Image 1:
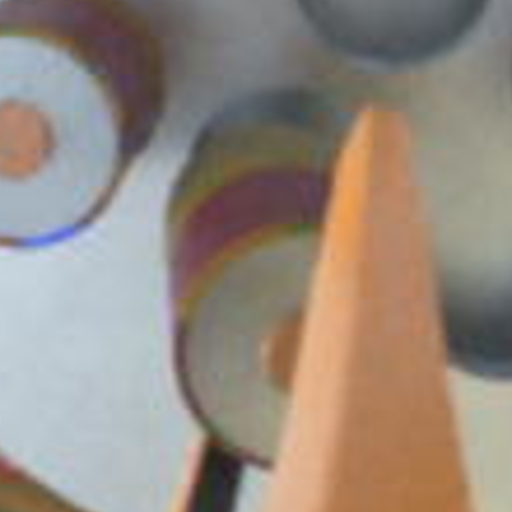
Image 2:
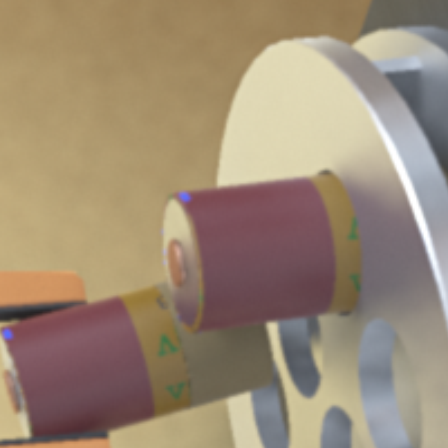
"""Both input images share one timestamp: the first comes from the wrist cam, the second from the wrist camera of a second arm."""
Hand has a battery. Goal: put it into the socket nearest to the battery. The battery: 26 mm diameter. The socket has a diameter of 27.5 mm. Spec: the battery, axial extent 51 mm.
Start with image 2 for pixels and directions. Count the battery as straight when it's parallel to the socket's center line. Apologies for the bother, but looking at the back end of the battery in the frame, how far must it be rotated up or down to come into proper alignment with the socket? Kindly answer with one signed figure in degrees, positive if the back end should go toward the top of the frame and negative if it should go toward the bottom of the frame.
+7.7°
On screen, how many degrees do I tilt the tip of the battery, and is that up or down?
7.7°, down
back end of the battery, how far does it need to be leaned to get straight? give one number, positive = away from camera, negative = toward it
-2.6°
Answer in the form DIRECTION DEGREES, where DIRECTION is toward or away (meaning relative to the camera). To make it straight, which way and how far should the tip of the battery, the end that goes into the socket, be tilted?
away 2.6
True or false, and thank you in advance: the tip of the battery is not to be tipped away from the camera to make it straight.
False
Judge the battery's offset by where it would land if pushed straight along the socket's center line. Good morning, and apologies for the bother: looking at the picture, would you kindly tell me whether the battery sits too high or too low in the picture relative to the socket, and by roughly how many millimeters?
Too high, by 2.8 mm
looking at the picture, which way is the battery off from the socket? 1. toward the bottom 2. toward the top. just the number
2
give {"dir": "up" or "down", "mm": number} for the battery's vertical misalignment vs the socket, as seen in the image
{"dir": "up", "mm": 2.8}
